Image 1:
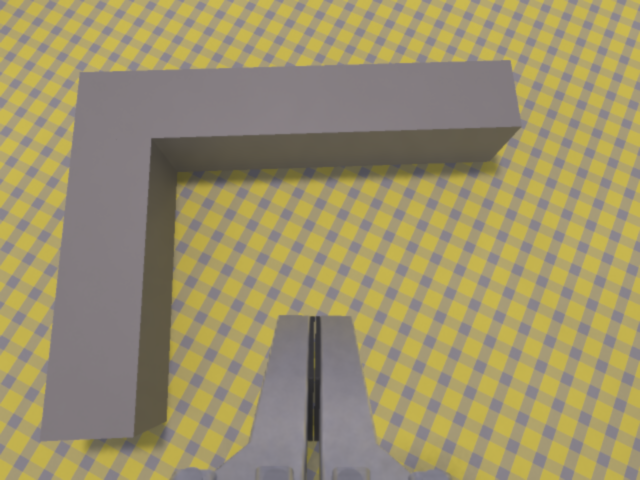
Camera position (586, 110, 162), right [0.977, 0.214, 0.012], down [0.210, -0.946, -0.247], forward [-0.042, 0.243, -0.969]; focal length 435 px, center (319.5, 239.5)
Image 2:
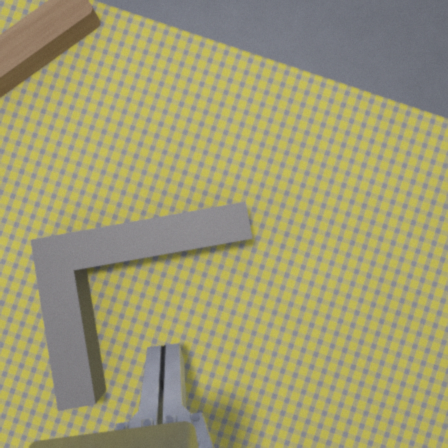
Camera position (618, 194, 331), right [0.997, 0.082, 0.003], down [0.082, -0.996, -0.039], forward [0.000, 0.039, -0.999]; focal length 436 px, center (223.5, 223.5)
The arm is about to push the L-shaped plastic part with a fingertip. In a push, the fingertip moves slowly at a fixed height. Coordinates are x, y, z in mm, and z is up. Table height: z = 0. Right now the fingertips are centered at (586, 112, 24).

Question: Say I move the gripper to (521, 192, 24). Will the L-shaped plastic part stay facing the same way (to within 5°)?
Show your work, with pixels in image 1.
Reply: The push goes from (314, 344) to (186, 82).
In image 1, it goes mostly up.
The center of mass is at (236, 178). Projected to the push's height, it's at (231, 167).
The push's line passes through the center of mass.
Pushing up, through the center of mass, slides it with almost no turn.
Answer: Yes

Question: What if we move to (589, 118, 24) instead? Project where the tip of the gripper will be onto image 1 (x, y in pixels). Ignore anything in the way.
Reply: (330, 327)

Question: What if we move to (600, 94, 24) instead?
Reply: (350, 416)

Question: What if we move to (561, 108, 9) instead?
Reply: (241, 342)

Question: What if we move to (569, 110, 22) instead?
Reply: (262, 339)

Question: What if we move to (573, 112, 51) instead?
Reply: (265, 331)
